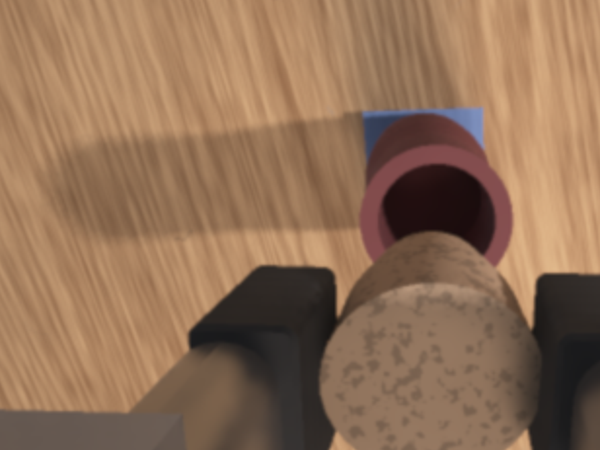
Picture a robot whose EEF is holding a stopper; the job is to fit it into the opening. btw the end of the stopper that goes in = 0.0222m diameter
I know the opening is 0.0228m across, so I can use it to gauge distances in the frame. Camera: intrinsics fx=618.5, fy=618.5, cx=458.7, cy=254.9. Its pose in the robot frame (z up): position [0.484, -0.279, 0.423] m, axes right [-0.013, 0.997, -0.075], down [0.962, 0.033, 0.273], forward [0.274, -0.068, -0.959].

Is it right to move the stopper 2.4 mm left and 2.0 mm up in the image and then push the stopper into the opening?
Not yet. That move goes the wrong way. Tilt the stopper's tail end 6 degrees up in the image, pivoting on its leading end. Move the stopper 2.4 mm right and 2.0 mm up in the image. Then slide it straight in.
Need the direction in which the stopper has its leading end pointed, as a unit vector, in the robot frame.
[-0.10, -0.13, -0.99]
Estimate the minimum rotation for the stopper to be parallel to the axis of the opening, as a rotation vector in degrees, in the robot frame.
[-2, -6, 1]
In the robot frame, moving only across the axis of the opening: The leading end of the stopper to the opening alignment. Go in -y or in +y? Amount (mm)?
2.4 mm +y
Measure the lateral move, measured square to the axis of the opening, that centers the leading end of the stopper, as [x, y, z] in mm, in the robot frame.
[-2.0, 2.4, -0.4]
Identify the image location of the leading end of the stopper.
[431, 288]
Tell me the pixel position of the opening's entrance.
[437, 222]
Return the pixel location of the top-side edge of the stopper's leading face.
[430, 232]
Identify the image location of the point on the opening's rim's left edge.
[377, 223]
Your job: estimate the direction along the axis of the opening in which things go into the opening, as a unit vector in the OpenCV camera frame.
[-0.08, -0.27, 0.96]
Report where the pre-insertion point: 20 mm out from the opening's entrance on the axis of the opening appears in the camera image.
[442, 249]
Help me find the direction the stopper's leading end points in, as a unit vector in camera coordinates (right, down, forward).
[-0.05, -0.37, 0.93]
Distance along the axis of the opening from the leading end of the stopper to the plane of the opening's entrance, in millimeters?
Hard to tell from nearly end-on: about 27 to 40 mm. A side view would settle it.
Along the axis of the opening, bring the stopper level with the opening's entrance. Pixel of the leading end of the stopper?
[424, 233]
